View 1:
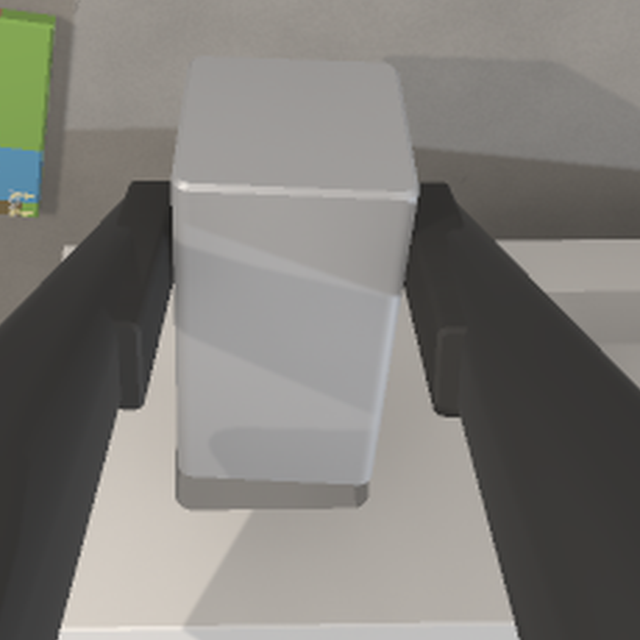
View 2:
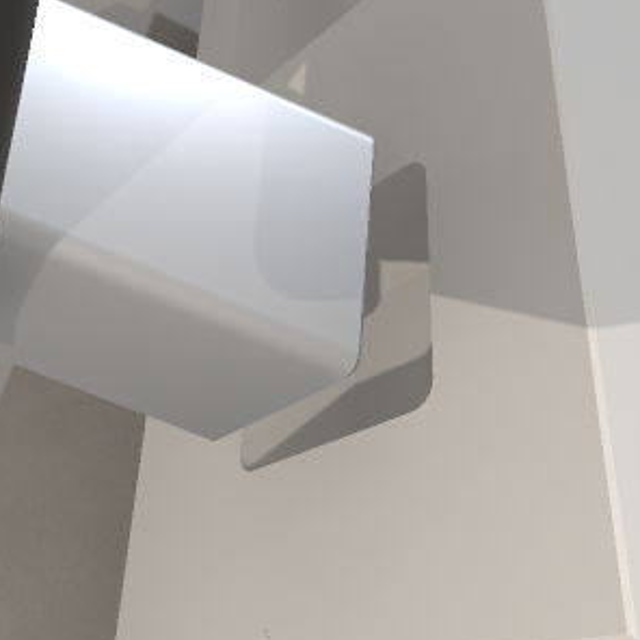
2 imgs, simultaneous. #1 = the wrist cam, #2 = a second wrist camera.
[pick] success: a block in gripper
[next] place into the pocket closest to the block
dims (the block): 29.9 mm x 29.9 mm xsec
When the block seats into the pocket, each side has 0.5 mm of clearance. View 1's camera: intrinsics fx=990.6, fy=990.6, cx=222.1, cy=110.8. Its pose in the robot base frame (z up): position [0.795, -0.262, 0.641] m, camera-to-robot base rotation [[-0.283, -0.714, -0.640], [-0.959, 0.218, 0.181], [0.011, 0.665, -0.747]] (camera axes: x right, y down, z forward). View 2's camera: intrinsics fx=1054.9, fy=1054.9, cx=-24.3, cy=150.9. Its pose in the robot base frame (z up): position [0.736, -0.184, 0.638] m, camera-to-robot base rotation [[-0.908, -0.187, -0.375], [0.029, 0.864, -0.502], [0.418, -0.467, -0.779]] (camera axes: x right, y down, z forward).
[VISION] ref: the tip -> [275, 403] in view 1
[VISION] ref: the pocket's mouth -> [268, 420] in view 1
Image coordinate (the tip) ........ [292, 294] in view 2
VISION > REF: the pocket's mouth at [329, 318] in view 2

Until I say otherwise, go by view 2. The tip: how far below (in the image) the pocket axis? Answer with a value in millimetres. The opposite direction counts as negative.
-0.7

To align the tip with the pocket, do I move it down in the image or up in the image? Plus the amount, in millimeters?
Down, 0.7 mm

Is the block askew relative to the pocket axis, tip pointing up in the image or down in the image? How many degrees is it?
Up, 2.9°

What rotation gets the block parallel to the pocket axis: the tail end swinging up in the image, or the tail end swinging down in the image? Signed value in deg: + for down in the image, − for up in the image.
-2.9

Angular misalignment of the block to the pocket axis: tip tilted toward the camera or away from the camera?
Toward

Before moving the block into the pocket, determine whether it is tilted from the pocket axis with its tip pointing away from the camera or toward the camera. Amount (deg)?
Toward, 5.7°

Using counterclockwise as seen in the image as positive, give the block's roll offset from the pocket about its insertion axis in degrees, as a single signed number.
-3.5

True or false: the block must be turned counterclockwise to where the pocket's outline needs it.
True
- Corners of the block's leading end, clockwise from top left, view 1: [194, 333], [356, 340], [368, 484], [181, 474]
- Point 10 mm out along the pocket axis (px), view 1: [269, 387]
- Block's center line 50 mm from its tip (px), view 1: [290, 164]
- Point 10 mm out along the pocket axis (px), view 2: [258, 285]
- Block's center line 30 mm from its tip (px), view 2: [56, 196]
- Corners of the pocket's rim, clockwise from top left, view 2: [255, 258], [425, 153], [433, 403], [237, 476]
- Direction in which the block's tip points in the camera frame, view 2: [0.92, 0.38, 0.12]
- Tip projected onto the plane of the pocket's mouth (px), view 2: [329, 311]
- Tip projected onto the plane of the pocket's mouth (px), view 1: [274, 420]
